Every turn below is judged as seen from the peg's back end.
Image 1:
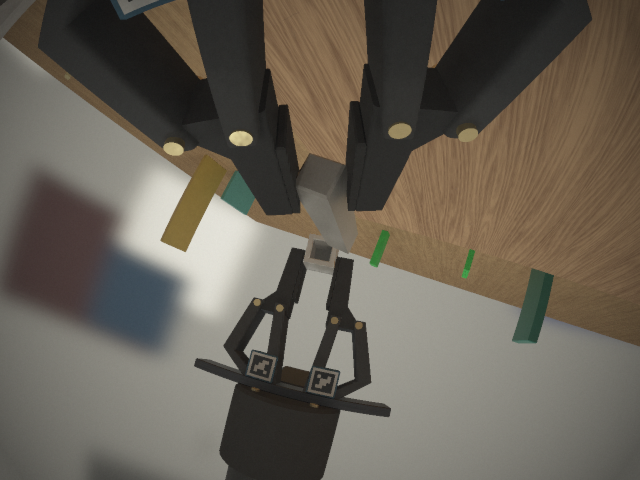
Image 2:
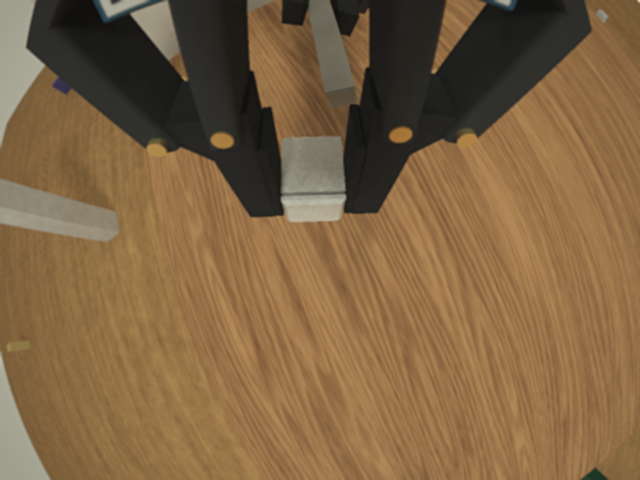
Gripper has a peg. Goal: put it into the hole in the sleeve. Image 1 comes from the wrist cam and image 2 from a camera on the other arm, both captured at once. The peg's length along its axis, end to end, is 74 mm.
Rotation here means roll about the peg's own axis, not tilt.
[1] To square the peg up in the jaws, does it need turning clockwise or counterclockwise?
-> counterclockwise
